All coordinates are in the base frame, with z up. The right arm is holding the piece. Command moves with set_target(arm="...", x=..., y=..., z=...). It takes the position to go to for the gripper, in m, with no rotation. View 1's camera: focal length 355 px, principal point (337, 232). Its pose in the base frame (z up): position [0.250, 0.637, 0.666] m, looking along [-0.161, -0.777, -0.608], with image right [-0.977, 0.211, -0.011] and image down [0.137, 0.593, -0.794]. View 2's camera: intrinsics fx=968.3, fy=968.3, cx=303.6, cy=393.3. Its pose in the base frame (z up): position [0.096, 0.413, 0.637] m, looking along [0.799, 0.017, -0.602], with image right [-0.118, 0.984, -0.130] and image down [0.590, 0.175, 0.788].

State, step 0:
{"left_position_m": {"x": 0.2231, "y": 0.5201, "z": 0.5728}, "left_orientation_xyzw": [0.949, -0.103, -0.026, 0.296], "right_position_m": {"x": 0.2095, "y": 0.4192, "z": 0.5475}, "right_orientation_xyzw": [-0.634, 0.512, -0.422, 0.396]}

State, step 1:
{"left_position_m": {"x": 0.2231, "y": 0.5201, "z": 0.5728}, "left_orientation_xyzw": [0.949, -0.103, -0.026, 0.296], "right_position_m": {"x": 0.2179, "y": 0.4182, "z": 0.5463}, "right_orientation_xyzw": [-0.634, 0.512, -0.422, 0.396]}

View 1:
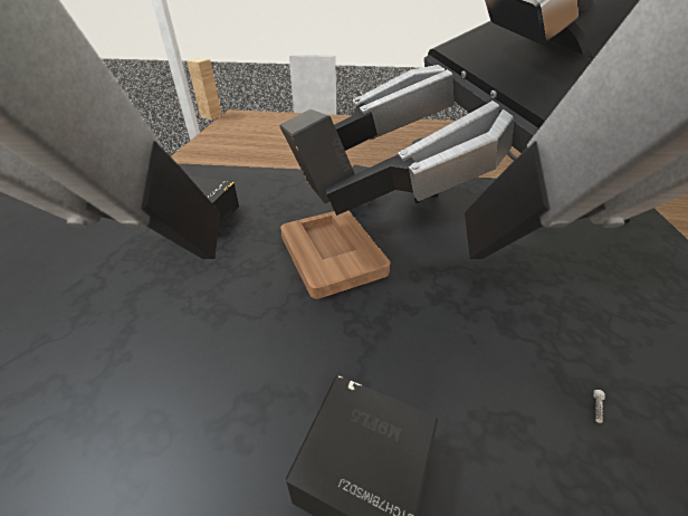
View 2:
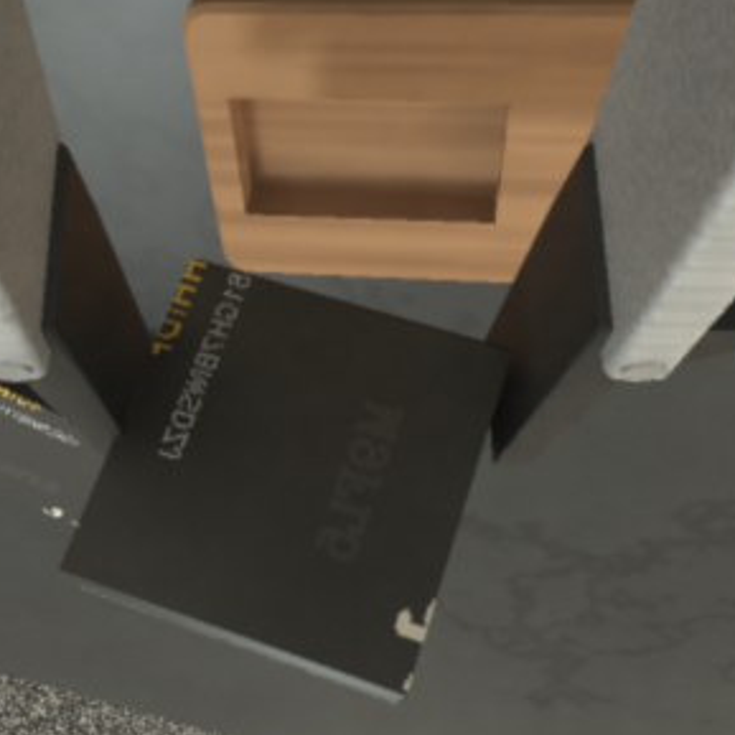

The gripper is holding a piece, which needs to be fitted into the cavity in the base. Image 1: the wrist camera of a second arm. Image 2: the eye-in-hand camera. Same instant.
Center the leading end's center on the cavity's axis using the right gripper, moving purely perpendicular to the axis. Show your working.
Now at {"x": 0.2179, "y": 0.4182, "z": 0.5463}
Move by {"x": 0.0046, "y": -0.0010, "z": 0.0000}
x: 0.2179 + 0.0046 = 0.2225
y: 0.4182 - 0.0010 = 0.4172
z: 0.5463 + 0.0000 = 0.5463
=> set_target(arm="right", x=0.2225, y=0.4172, z=0.5463)
